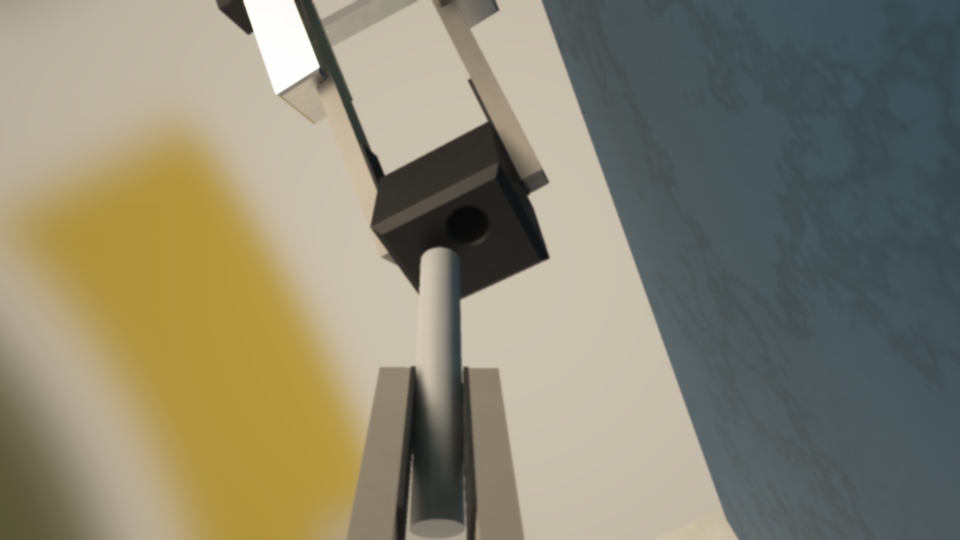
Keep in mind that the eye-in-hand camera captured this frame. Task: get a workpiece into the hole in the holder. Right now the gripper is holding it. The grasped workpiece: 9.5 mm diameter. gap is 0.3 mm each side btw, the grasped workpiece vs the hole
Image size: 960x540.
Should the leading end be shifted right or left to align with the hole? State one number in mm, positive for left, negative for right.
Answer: -7.2
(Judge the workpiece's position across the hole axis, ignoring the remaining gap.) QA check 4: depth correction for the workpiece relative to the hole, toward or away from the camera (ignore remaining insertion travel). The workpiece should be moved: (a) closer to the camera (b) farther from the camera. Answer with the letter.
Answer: a
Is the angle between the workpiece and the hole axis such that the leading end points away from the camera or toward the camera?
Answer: toward
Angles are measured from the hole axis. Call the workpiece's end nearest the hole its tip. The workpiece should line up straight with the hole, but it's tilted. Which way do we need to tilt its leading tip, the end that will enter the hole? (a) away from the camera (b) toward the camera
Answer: a
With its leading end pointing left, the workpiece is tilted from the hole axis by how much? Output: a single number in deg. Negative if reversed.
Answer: -2
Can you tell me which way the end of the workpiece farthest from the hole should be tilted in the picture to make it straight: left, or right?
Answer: Right
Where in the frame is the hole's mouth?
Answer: [468, 226]
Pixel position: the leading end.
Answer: [440, 261]
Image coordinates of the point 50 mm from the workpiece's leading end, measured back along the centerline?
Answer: [438, 457]
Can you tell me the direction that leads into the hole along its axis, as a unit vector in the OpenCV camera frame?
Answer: [-0.07, -0.54, 0.84]
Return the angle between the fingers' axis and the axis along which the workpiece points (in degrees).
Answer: 24°
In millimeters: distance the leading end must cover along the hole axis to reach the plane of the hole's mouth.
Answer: 3.9 mm
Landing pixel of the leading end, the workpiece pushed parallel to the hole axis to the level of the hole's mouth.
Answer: [440, 253]
